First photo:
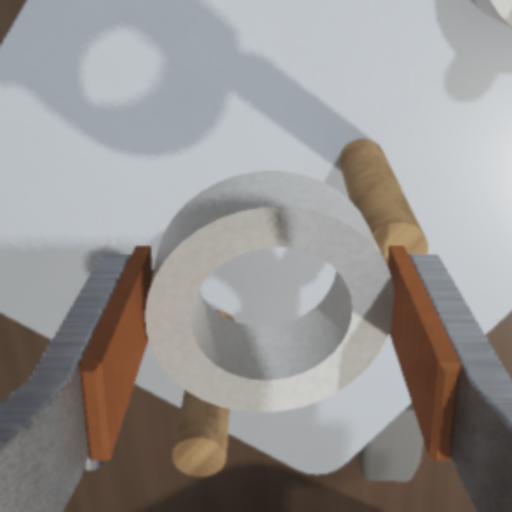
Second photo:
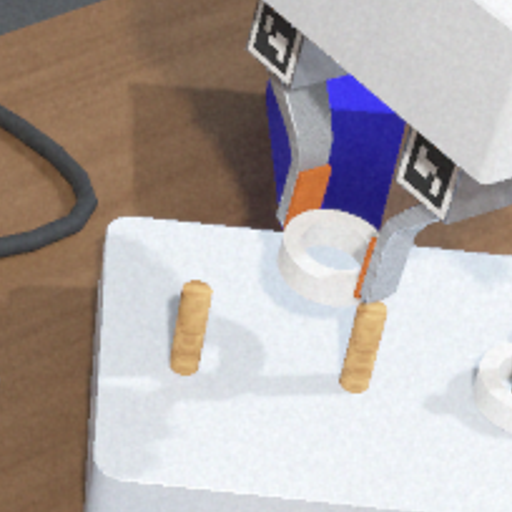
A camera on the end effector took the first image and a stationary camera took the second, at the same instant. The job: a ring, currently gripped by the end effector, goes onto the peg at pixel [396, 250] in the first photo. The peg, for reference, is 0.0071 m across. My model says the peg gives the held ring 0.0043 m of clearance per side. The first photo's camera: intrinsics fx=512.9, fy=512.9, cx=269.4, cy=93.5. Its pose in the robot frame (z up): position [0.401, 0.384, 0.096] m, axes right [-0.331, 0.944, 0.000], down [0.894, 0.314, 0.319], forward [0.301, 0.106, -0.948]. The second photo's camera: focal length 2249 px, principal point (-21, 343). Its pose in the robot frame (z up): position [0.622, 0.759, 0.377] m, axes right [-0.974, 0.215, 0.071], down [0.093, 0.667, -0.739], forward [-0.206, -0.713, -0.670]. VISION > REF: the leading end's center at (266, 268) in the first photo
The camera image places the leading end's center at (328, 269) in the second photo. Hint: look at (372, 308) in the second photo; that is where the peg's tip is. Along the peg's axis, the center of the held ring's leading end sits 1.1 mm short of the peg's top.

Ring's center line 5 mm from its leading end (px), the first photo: (270, 299)
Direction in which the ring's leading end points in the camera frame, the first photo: [-0.08, -0.31, 0.95]
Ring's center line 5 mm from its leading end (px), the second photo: (333, 253)
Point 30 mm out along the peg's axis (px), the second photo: (398, 205)
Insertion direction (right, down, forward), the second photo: [-0.07, 0.74, 0.67]
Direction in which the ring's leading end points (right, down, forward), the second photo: [-0.12, 0.69, 0.71]
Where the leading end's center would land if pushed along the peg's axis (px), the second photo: (327, 273)
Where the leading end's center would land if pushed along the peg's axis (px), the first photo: (266, 261)
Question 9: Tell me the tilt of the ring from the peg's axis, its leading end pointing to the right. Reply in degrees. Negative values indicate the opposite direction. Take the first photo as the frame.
-5
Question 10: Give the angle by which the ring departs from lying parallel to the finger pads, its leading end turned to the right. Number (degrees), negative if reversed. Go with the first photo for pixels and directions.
-5
